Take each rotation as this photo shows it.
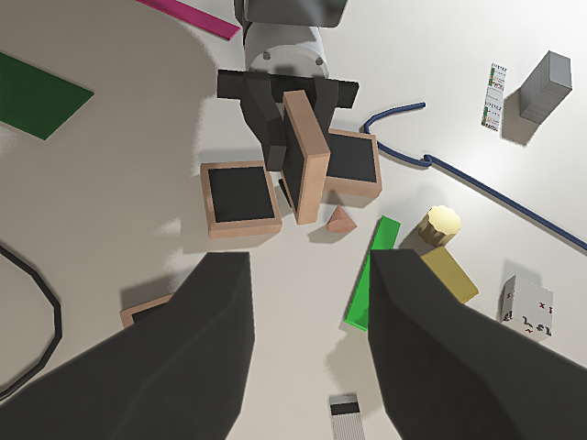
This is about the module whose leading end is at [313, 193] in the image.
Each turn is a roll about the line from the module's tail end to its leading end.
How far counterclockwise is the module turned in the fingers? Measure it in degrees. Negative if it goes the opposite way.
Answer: 5
